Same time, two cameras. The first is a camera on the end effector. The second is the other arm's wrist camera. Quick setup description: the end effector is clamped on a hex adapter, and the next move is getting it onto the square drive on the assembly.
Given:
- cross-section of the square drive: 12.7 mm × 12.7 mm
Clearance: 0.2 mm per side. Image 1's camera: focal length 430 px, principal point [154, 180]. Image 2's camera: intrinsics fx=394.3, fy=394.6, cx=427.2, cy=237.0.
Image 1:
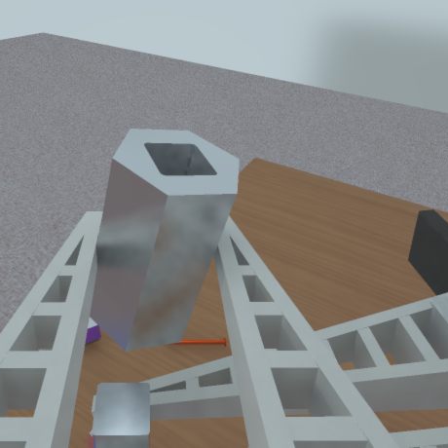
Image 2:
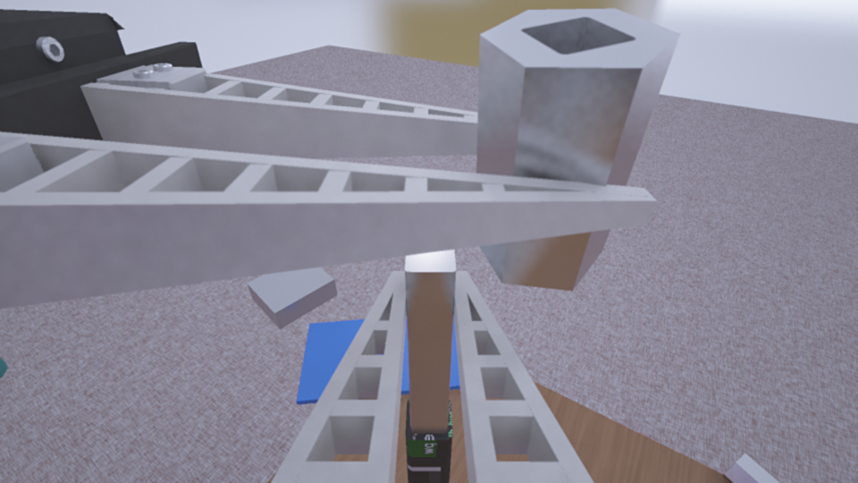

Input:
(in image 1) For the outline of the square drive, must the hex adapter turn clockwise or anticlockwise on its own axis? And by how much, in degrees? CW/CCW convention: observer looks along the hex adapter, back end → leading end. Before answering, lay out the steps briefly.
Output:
Across its leading end, its midline runs from [88, 312] to [185, 300]
Matched to the square drive, that would run from [87, 299] to [188, 313]
So it's rolled about 19° anticlockwise
Final answer: Clockwise, 19°
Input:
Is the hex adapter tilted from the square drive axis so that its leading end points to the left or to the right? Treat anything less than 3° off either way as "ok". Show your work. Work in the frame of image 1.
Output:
Leading end at [138, 306]
30 mm back along its center line: [161, 222]
If it were straight, that would be at [136, 215]
The difference has a component of 24.4 px to the right
At about 4.15 px/mm, that's 24.4 / 4.15 = 5.9 mm
Its back end leans asin(5.9 / 30) = 11° that way, so its leading end points to the left
Final answer: Left
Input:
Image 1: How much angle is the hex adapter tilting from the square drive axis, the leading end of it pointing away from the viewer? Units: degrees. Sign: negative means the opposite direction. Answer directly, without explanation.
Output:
+5
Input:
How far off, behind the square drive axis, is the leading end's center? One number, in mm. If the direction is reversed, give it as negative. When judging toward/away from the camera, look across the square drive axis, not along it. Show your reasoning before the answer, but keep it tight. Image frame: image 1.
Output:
Image 1: leading end at [138, 306], square drive at [122, 407]
Image 2: leading end at [536, 245], square drive at [430, 256]
Let g be the gap along the axis, d the offset away from image 1's camera, and s the offset to the right in image 1
s ≈ 5.0 mm
In image 1 it looks 24.3 mm out along the axis: 0.55 g + 0.84 d - 0.03 s = 24.3
In image 2 it looks 2.8 mm out along the axis: 0.81 g + 0.05 d - 0.58 s = 2.8
Solving: g = 5.5 mm, d = 25.5 mm
Final answer: +25.5
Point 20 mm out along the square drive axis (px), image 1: [119, 348]
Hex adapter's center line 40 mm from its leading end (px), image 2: [566, 84]
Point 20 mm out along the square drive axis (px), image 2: [430, 186]
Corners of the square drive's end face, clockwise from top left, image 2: [406, 242], [453, 242], [456, 271], [404, 271]
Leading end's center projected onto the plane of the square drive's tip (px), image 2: [533, 264]
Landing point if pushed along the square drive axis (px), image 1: [139, 320]
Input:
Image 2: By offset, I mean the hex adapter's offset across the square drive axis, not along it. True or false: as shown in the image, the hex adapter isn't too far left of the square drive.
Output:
True
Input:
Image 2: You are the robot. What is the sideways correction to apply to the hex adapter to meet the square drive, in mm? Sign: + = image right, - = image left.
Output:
-26.0 mm
